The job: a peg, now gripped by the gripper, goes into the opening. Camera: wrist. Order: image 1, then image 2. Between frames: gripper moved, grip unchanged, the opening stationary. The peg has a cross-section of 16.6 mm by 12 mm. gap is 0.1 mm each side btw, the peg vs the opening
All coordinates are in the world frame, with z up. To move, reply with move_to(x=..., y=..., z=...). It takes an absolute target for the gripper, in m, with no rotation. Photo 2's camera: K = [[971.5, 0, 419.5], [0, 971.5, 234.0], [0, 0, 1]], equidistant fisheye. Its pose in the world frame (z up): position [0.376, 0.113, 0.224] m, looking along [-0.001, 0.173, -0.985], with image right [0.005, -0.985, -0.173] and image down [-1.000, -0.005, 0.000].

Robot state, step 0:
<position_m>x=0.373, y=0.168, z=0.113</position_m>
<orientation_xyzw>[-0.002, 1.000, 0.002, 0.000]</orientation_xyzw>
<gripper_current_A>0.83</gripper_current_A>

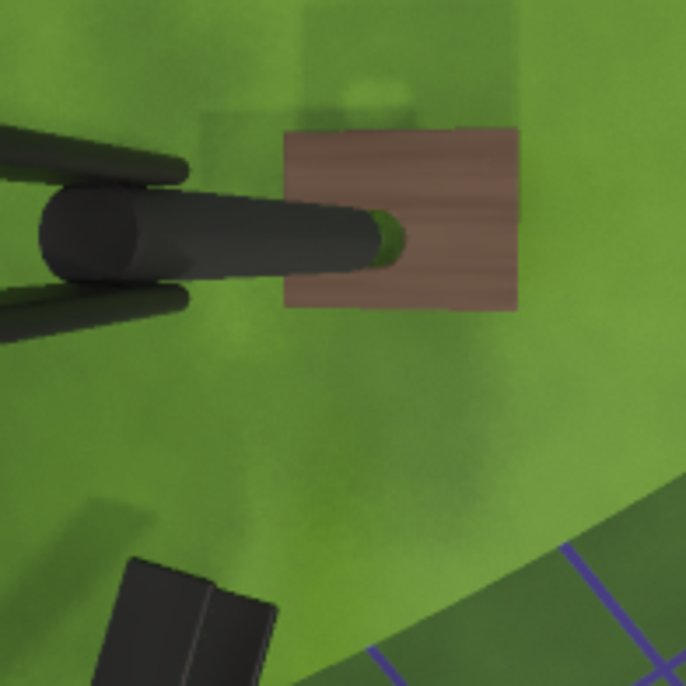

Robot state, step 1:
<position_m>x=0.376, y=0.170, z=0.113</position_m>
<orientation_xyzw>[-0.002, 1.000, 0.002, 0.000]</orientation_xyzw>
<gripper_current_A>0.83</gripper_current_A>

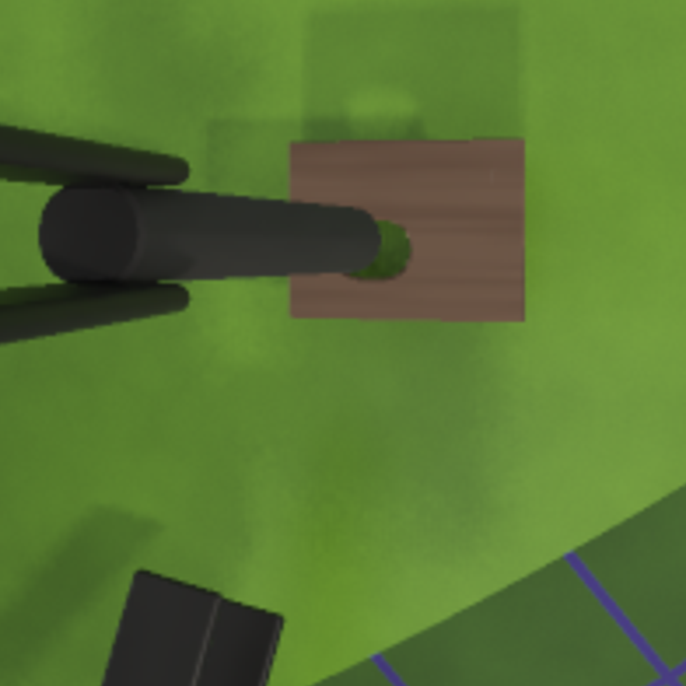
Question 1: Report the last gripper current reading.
0.83 A
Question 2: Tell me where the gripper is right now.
x=0.376, y=0.170, z=0.113
